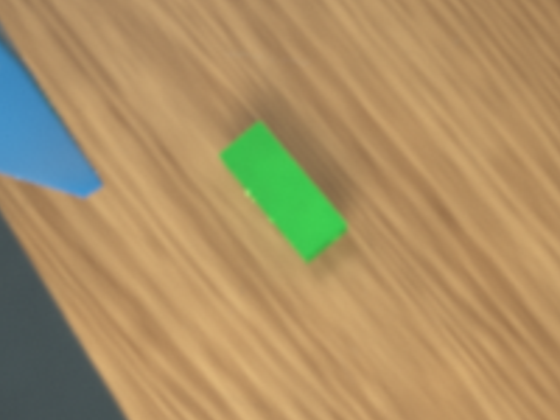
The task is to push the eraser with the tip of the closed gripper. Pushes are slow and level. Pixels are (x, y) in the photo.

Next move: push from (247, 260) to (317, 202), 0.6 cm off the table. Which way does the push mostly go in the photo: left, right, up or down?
right

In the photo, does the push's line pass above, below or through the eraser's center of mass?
Below it

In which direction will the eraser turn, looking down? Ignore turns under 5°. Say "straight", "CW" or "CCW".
CCW
